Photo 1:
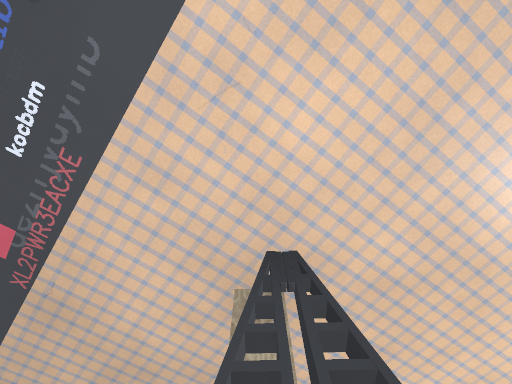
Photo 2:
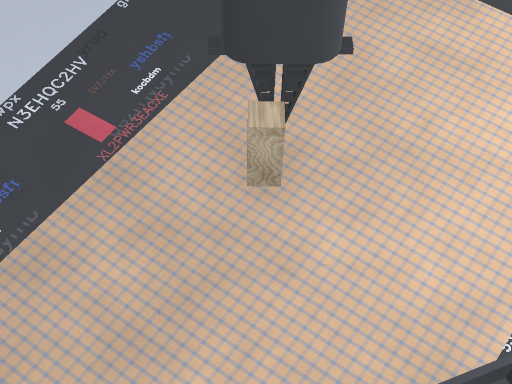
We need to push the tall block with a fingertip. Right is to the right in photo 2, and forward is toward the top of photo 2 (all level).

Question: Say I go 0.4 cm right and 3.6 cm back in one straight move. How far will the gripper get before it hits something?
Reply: About 2.2 cm
